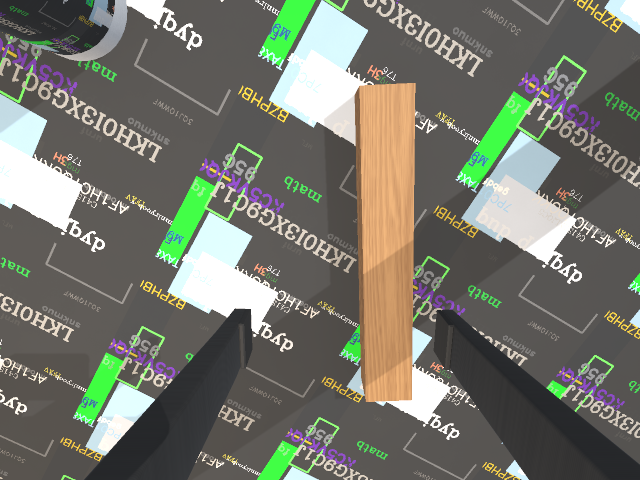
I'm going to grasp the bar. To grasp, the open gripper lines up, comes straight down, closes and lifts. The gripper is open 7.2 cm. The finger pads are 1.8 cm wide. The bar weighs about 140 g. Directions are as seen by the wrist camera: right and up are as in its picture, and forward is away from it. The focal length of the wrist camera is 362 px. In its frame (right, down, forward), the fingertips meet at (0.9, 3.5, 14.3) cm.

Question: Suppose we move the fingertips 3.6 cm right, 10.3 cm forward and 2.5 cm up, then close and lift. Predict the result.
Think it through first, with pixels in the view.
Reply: Open fingertips: (333, 254) and (439, 255)
Their height above the table: 2.8 cm
Way in: clear.
The fingers overlap it by 0.4 cm from their tips.
Width at the pads: 3.4 cm
Once gripped, the pads press on it head-on.
Weight: about 140 g
Center of mass: (384, 252), 0.1 cm horizontally from the middle of where it's gripped
The pads can hold that.
Answer: It's held firmly, and lifts cleanly.
